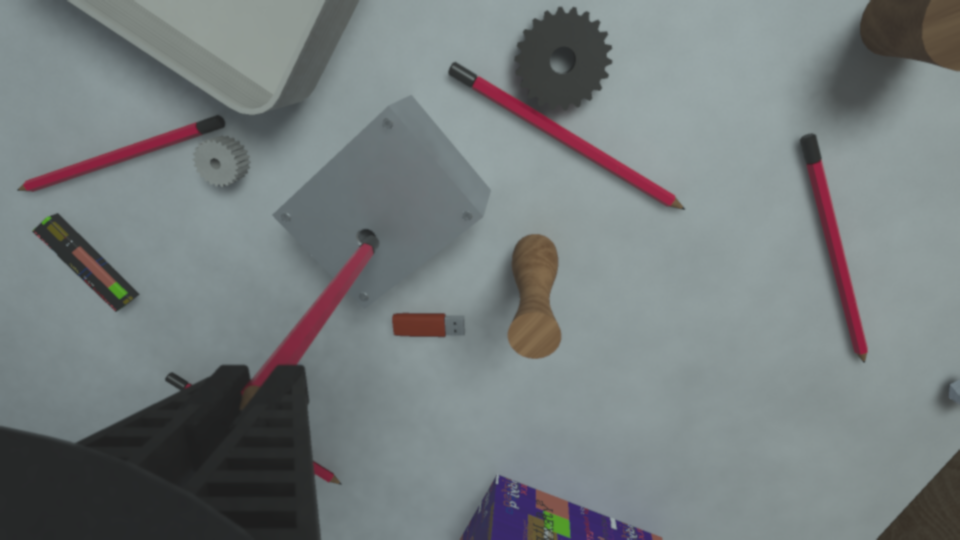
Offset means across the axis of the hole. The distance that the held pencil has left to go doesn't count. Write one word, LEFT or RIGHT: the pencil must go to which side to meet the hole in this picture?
LEFT

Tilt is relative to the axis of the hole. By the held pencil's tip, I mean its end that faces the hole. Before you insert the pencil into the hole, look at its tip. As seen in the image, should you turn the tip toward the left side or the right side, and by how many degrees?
The right side, 4.6 degrees

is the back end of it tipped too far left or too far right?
right

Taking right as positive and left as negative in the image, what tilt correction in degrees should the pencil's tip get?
4.6°

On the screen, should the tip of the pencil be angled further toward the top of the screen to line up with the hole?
Yes
